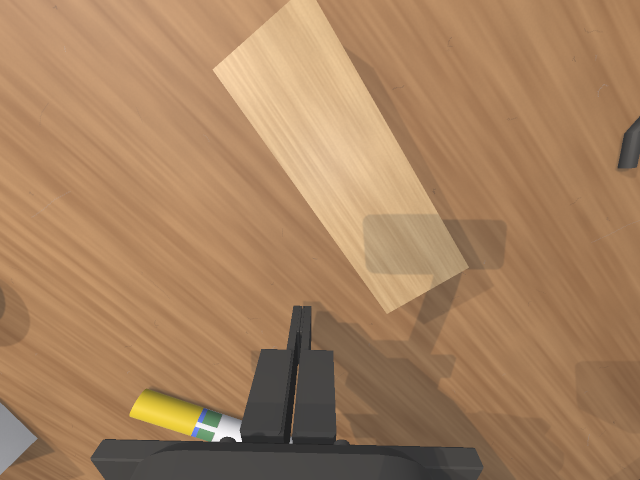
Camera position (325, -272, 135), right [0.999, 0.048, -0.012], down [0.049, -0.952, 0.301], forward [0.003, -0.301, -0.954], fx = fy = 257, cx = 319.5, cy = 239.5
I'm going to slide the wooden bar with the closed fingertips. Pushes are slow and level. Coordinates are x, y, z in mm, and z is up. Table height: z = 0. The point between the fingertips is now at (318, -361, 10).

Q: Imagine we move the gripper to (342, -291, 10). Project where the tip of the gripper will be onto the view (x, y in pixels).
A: (355, 200)

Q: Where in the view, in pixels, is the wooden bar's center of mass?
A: (351, 177)

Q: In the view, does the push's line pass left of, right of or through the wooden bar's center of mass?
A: Right of it

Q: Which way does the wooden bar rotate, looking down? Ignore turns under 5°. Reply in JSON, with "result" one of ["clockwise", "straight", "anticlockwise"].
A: {"result": "anticlockwise"}
